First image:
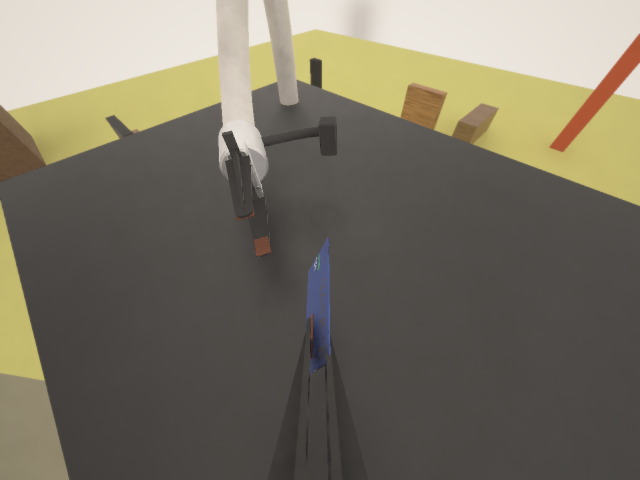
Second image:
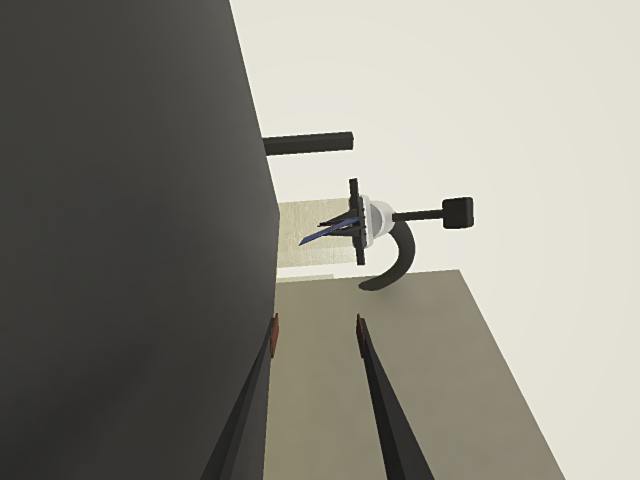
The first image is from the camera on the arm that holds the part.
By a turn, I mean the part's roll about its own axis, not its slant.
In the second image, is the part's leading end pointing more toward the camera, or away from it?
toward
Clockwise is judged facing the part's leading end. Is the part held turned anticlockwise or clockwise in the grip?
anticlockwise
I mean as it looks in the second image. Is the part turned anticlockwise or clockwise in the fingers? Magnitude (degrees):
17.0 deg anticlockwise
